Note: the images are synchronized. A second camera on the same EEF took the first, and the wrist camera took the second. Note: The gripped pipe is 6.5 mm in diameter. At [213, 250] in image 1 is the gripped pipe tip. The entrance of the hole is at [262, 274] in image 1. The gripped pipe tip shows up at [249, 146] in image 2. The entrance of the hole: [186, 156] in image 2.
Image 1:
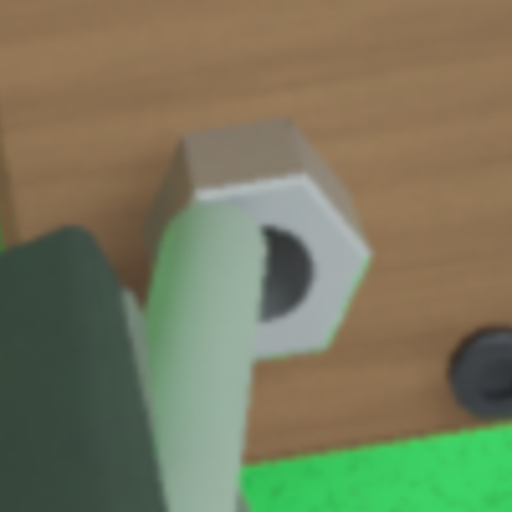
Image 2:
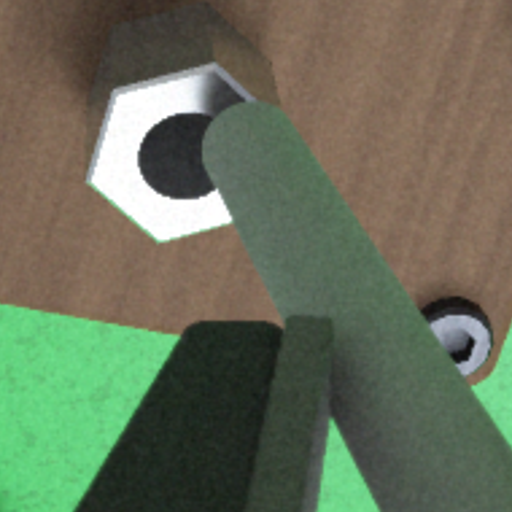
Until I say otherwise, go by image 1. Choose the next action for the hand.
Tilt the gripped pipe's tail end 7° to the right and 6° away from the viewer, pivoting on its leading end. Shift the gripped pipe 2.7 mm to the right and 3.6 mm away from the viewer. Then slide it straight in.
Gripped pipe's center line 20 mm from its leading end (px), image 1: [194, 359]
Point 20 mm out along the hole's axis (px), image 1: [296, 405]
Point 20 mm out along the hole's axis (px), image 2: [203, 309]
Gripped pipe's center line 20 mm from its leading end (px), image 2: [320, 267]
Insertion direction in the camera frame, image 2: [-0.20, -0.30, 0.93]
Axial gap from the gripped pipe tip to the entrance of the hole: 2.9 mm
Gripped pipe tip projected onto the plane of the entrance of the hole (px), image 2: [245, 128]
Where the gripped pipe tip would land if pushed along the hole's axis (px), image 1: [209, 234]
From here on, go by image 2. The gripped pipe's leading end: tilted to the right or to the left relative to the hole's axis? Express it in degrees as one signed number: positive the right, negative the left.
-8
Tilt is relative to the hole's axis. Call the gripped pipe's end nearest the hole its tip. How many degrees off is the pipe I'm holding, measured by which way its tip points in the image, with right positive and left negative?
-8°
